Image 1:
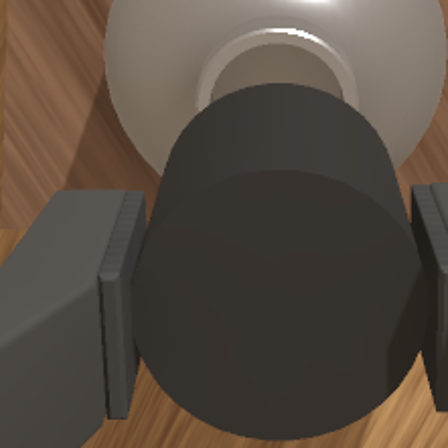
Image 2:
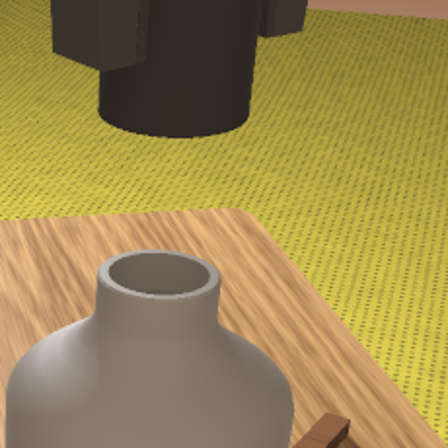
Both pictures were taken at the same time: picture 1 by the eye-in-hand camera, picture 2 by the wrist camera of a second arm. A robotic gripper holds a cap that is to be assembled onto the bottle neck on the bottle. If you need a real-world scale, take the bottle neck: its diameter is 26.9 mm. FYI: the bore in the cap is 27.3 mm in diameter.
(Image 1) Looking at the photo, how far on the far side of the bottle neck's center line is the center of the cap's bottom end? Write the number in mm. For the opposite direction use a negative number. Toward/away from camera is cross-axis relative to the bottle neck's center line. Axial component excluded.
0.0
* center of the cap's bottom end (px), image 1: [279, 194]
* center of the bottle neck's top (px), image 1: [277, 108]
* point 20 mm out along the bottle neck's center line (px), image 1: [278, 153]
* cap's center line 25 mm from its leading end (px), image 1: [279, 289]
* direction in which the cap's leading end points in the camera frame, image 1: [0.00, -0.22, 0.97]
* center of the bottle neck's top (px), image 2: [159, 273]
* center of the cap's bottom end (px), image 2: [172, 113]
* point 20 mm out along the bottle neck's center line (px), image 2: [166, 184]
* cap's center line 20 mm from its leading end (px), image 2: [180, 10]
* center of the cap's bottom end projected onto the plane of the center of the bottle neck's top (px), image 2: [159, 273]
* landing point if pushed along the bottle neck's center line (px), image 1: [277, 108]
